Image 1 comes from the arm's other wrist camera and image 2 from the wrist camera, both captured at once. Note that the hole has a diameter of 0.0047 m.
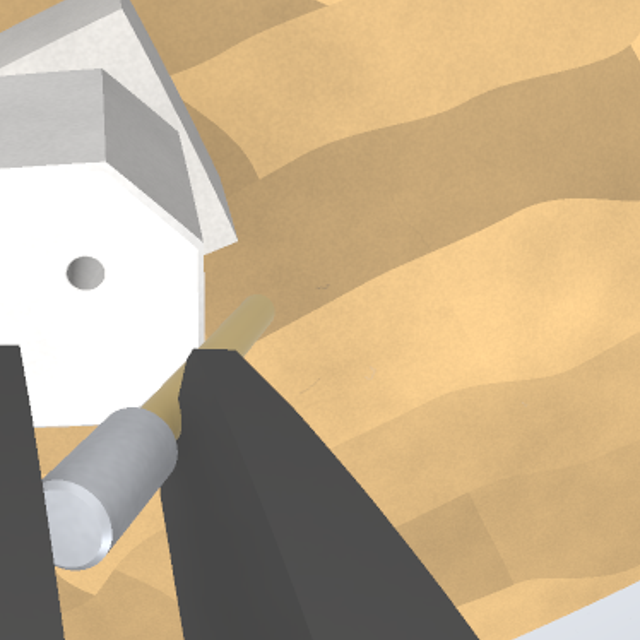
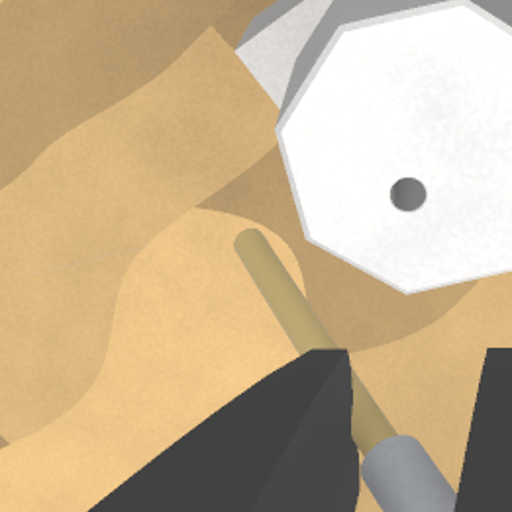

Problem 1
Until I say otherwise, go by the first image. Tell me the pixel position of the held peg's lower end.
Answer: [258, 310]
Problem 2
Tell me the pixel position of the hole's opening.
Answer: [85, 274]
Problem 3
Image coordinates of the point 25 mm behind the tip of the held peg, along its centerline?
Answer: [202, 374]
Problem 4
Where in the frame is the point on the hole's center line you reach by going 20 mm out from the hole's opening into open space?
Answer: [83, 362]
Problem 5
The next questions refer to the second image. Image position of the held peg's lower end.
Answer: [248, 241]
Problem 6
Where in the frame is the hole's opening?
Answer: [408, 195]
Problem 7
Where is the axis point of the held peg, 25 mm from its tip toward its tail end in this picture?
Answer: [320, 353]
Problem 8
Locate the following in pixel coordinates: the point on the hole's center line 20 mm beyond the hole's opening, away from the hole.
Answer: [412, 253]
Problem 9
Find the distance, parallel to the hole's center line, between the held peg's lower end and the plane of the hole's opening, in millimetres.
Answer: 7.7 mm
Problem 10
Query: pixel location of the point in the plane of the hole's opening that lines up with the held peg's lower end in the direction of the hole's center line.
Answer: [254, 219]
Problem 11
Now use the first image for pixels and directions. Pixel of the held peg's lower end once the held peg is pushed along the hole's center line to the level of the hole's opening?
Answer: [250, 279]
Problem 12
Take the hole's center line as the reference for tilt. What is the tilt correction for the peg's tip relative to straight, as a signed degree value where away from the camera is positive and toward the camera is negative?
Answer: -17°
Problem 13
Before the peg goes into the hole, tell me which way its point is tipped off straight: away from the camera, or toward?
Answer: Away
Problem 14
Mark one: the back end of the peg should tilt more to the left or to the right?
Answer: right
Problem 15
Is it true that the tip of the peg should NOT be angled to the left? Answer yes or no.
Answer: no
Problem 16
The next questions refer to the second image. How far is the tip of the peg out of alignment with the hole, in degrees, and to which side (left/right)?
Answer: 24 degrees, left
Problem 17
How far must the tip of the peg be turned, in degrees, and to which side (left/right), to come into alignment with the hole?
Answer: 24 degrees, right
